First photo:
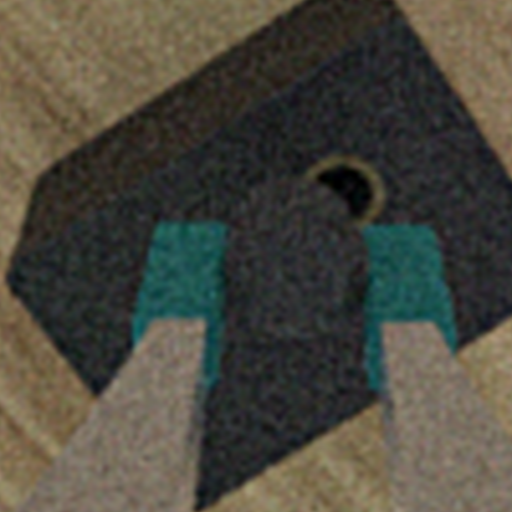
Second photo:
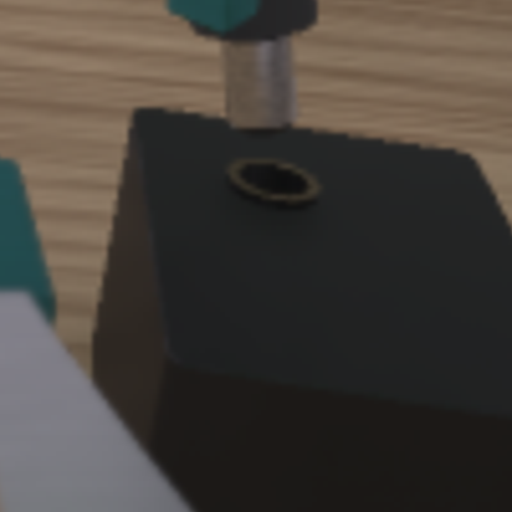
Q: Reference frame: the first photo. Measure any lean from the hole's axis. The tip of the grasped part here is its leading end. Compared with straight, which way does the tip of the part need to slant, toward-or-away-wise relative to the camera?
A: Toward the camera
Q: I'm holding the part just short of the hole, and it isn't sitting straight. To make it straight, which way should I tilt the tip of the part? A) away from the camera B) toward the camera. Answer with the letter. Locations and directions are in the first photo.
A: B
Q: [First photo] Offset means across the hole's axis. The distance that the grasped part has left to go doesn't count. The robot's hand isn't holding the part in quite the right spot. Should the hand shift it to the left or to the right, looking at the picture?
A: It should shift it to the right.
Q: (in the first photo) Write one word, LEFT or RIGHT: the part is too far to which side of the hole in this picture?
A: LEFT
